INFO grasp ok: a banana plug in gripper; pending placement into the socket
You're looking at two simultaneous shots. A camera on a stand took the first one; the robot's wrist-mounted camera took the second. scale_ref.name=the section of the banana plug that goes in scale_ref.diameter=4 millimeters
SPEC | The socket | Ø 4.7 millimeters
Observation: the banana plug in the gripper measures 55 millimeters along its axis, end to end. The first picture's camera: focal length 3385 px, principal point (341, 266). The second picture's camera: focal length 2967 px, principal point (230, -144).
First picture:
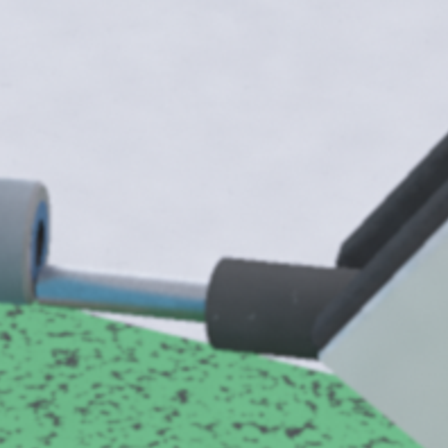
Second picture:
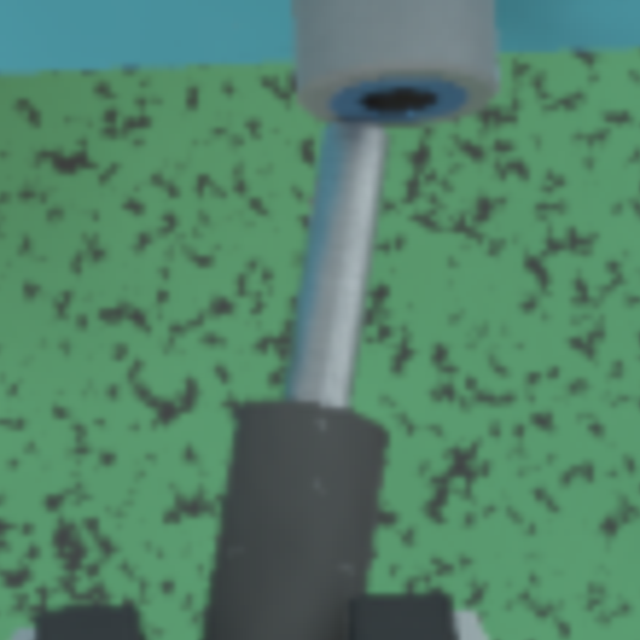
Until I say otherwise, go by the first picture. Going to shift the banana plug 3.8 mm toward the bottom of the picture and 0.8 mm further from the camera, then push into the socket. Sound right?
No. That move goes the wrong way. Swing the banana plug's back end 12° further from the camera, pivoting on its leading end. Shift the banana plug 3.8 mm toward the top of the picture and 0.8 mm further from the camera. Then slide it straight in.

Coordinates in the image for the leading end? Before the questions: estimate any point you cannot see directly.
(39, 284)

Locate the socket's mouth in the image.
(39, 243)

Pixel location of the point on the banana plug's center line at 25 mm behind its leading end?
(293, 311)

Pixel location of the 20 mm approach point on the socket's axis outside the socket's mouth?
(251, 260)

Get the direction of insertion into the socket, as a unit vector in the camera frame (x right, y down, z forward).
[-0.99, -0.08, 0.10]

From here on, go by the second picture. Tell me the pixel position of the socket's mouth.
(398, 100)

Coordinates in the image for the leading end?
(358, 125)

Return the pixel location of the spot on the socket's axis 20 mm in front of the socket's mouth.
(420, 446)

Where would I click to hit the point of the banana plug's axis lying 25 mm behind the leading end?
(294, 547)

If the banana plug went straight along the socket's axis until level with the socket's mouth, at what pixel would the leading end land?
(358, 118)

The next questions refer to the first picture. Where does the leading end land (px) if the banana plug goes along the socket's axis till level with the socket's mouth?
(34, 284)
